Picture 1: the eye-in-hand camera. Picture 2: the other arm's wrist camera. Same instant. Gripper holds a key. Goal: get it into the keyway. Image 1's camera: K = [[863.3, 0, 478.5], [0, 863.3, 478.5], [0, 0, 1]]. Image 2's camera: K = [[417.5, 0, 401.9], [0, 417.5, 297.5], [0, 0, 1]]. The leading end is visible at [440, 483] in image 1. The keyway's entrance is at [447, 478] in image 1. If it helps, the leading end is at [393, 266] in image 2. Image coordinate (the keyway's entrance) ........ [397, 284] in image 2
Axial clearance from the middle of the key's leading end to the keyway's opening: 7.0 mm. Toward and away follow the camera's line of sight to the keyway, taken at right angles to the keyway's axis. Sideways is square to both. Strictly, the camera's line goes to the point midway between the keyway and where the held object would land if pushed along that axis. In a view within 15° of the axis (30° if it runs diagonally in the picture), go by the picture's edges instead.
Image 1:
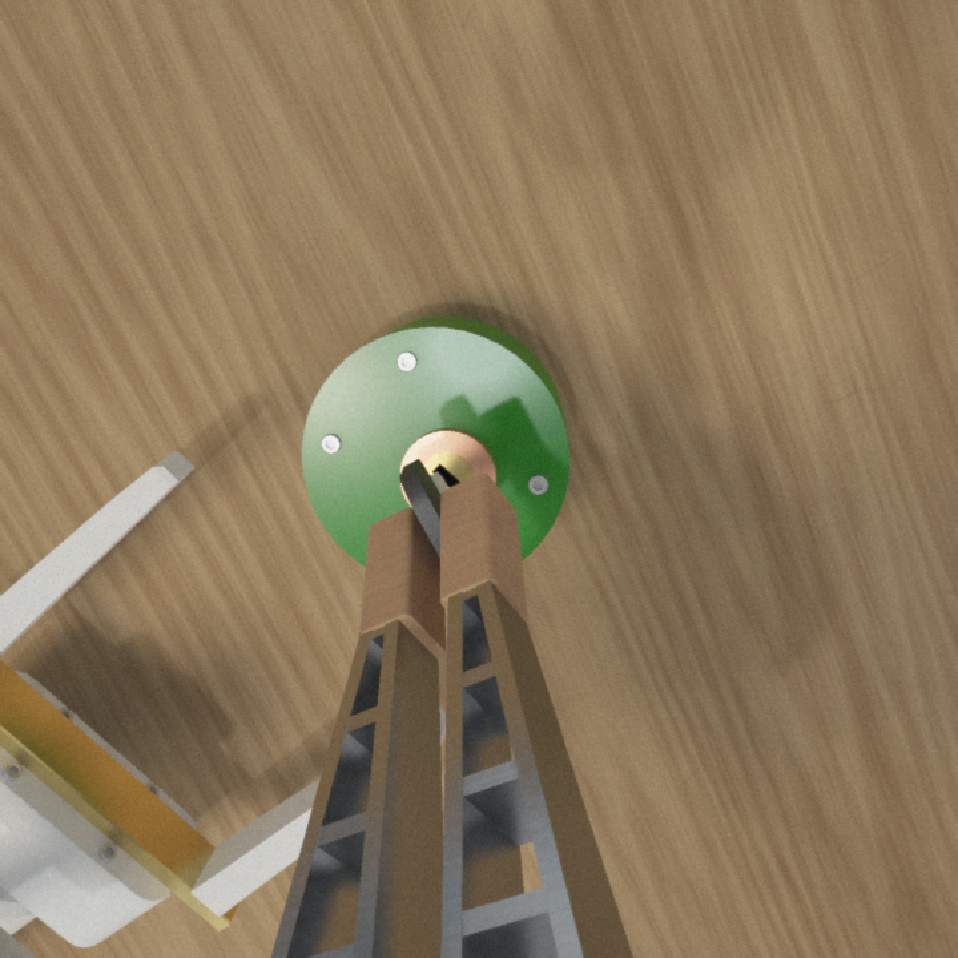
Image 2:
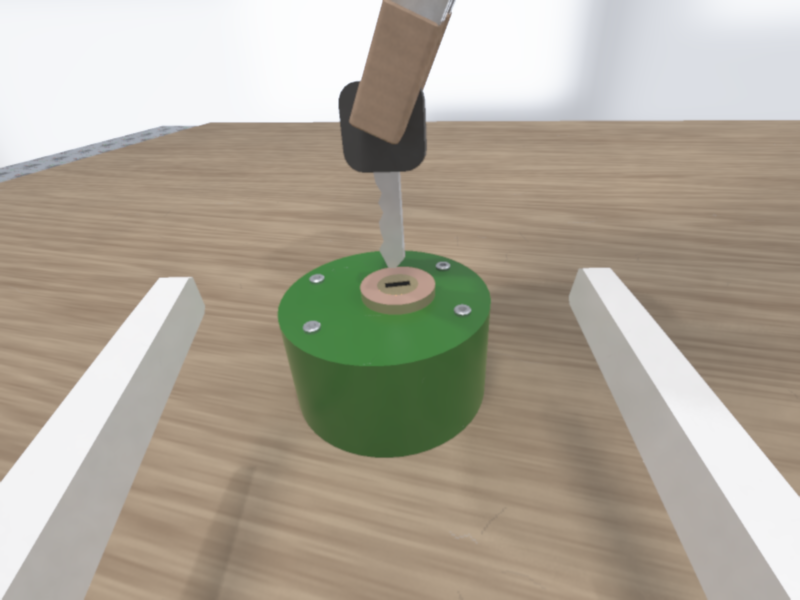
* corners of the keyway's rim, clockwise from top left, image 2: [384, 283], [409, 280], [410, 285], [385, 288]
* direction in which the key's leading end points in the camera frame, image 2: [0.06, 0.91, 0.42]
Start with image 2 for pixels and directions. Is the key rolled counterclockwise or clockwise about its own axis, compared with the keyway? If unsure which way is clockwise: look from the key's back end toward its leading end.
clockwise
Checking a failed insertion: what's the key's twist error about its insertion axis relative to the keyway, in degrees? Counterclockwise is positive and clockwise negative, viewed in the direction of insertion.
-19°
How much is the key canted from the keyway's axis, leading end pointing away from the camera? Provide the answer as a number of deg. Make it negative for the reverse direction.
-8
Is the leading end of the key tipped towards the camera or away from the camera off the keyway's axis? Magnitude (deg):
8 degrees towards
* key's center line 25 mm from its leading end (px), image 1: [438, 503]
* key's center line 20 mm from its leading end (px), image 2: [388, 203]
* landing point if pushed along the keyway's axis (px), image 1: [443, 476]
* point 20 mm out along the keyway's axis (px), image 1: [439, 500]
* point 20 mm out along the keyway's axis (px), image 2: [393, 227]
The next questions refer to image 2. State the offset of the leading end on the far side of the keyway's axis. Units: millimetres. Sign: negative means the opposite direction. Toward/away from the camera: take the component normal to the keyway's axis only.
-0.5
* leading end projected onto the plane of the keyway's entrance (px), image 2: [394, 285]
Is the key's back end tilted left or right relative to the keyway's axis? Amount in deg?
0 degrees
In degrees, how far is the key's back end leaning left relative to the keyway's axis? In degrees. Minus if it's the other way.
0
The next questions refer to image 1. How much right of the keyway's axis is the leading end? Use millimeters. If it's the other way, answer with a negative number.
-1.2
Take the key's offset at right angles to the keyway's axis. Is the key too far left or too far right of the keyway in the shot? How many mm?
Left, 1.2 mm
